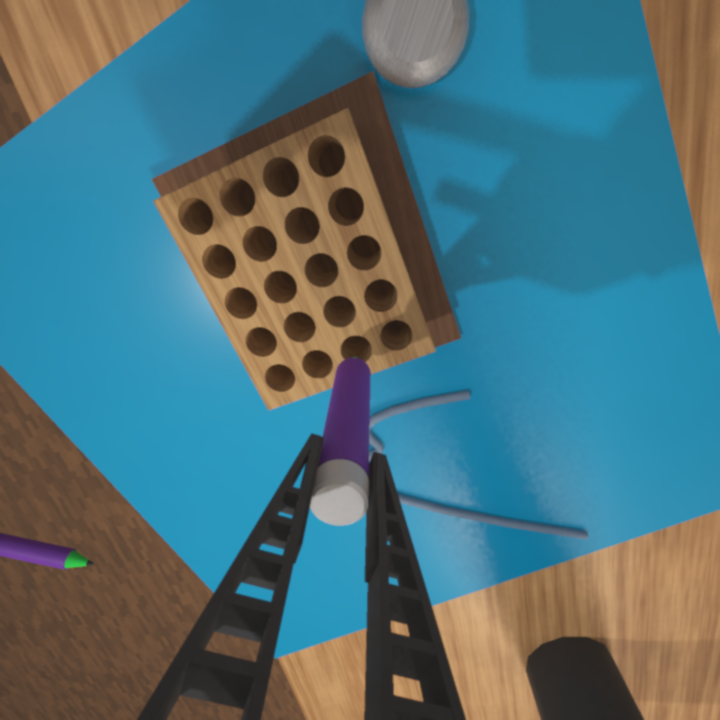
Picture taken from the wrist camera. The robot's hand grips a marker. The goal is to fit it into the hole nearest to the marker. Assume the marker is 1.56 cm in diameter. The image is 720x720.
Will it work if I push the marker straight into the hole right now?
Yes. It's lined up and straight, so push it straight in.
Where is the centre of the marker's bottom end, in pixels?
(355, 357)
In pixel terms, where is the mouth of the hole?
(356, 350)
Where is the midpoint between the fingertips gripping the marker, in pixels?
(346, 451)
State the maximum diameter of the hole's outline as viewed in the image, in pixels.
32 px
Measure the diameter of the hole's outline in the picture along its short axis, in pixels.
29 px
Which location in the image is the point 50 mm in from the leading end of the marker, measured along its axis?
(349, 408)
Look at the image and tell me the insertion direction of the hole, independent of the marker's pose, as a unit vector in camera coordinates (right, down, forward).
[0.03, -0.38, 0.92]
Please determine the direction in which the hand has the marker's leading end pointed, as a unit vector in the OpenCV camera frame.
[0.03, -0.38, 0.92]
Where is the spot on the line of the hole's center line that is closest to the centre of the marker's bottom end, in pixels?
(355, 357)
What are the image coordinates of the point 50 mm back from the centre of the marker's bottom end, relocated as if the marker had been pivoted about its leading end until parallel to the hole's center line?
(349, 408)
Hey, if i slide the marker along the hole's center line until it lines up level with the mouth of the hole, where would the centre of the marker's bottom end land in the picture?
(356, 350)
